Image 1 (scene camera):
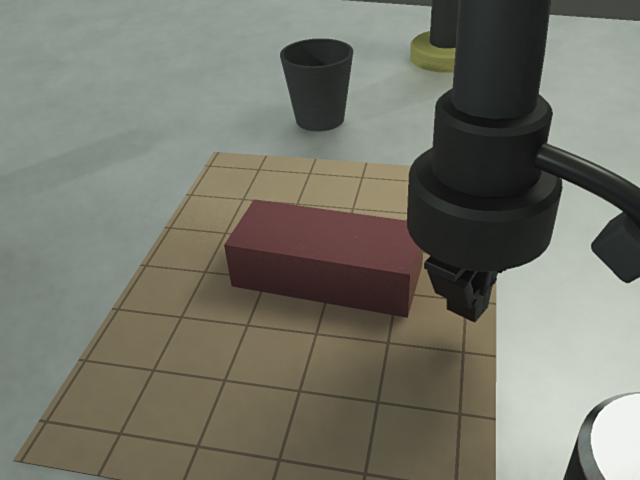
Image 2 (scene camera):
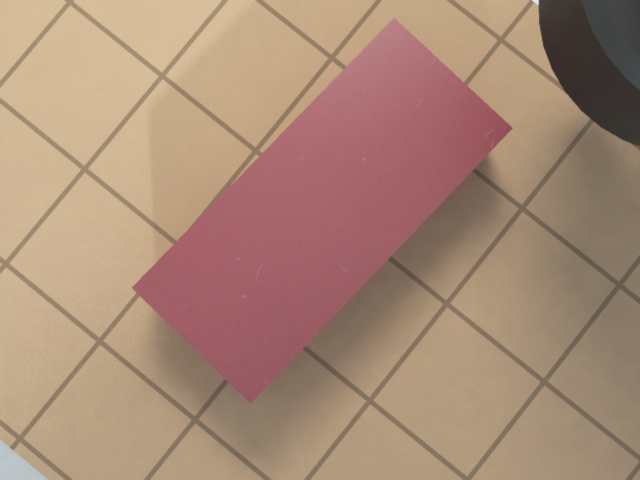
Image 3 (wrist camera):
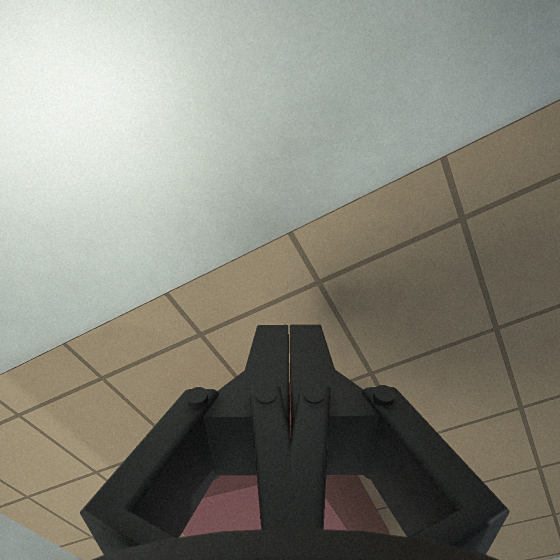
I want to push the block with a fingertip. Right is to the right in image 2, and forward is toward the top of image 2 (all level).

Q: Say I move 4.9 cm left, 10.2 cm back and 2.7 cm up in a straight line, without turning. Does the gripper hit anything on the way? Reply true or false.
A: false
